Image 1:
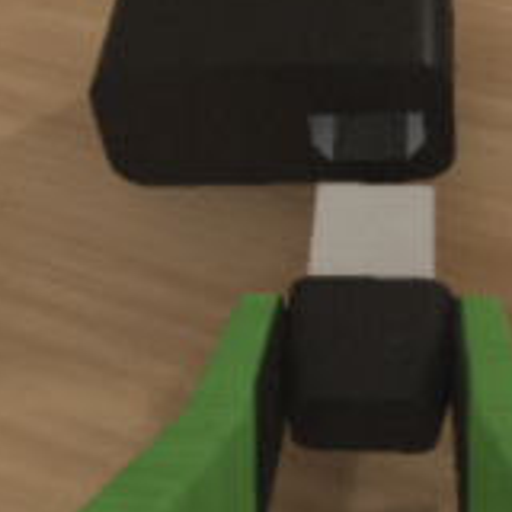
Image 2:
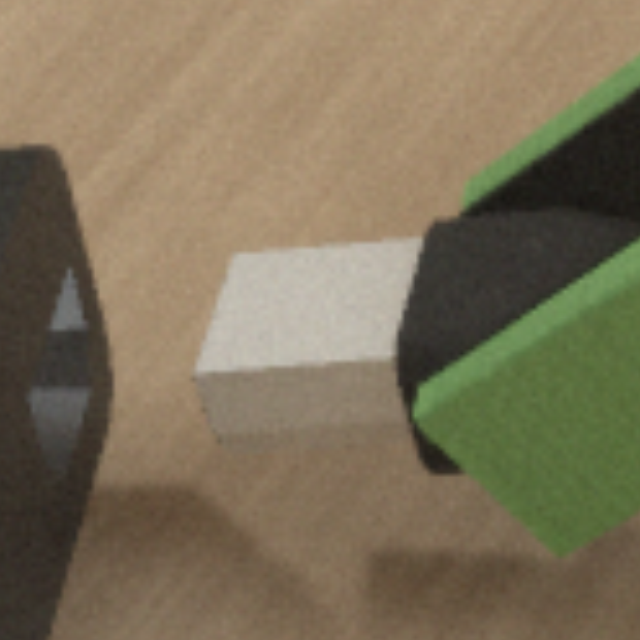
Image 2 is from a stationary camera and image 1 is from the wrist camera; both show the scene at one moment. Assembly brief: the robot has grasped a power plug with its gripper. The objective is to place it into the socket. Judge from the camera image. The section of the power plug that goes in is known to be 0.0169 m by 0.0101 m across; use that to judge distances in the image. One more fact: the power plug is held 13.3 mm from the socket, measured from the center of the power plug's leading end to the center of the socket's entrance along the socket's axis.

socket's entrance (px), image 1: (367, 137)
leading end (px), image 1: (376, 207)
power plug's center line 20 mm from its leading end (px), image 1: (369, 325)
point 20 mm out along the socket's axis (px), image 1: (364, 247)
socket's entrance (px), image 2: (63, 383)
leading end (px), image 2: (227, 363)
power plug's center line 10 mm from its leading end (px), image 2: (346, 353)
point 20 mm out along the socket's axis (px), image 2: (305, 376)
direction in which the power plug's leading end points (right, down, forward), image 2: [-0.99, 0.07, 0.13]
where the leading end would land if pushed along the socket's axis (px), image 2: (67, 368)
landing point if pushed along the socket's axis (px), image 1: (378, 136)
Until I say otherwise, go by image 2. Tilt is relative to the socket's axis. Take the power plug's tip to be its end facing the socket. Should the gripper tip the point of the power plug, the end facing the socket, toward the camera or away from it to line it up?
Toward the camera
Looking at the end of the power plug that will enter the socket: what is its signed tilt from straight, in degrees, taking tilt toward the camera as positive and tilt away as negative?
-3.8°
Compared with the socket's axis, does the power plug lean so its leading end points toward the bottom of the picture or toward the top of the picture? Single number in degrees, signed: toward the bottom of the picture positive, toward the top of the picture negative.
3.0
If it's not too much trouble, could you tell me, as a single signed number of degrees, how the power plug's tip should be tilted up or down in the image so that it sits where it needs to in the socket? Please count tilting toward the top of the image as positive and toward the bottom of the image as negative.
+3.0°
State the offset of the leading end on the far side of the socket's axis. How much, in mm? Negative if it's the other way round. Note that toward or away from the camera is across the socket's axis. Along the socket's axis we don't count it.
1.2
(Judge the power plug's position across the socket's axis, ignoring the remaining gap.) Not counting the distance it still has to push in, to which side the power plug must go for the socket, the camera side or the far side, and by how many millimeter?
To the camera side, 1.2 mm.
